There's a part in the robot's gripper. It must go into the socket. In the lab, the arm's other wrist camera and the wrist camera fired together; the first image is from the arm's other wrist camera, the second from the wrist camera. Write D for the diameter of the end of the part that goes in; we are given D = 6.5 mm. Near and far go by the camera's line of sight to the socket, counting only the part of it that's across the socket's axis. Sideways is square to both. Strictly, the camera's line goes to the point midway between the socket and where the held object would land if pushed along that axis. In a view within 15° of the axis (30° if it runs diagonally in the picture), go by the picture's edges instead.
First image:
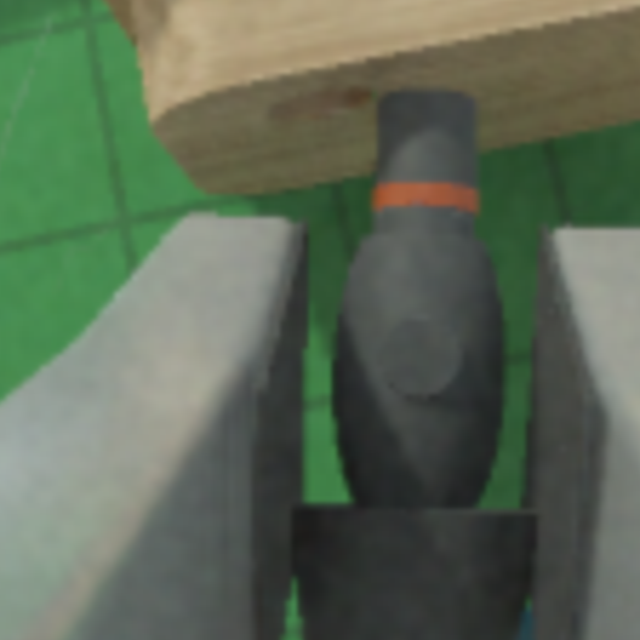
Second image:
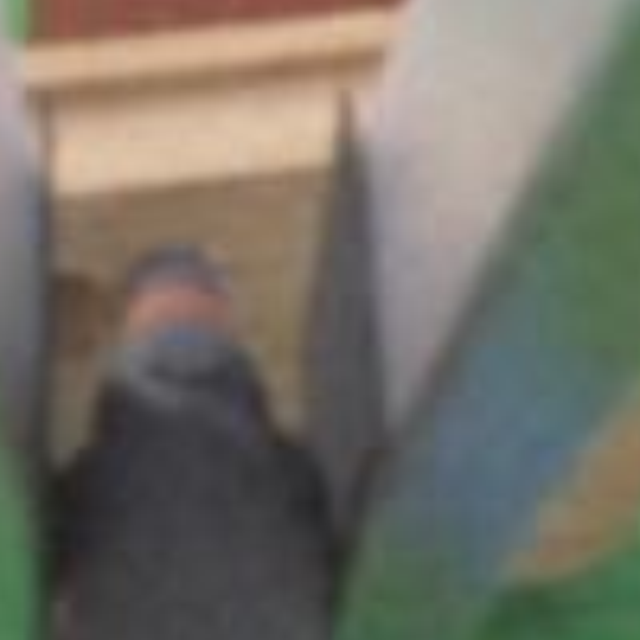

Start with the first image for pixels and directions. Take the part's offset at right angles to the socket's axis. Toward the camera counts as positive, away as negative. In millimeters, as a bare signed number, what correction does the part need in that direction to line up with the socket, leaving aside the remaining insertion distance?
-2.6

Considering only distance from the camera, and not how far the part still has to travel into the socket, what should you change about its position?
Move it farther from the camera

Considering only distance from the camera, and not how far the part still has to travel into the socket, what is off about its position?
It is too close to the camera

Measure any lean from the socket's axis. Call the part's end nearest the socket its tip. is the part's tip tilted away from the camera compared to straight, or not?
yes

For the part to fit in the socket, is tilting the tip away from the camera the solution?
No

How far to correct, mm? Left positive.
7.1 mm

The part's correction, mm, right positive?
-7.1 mm

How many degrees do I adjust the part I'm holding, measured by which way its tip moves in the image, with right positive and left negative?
-13.2°

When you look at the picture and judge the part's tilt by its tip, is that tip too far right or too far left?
The tip is too far right.

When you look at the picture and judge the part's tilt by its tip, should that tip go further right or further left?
The tip should go further left.
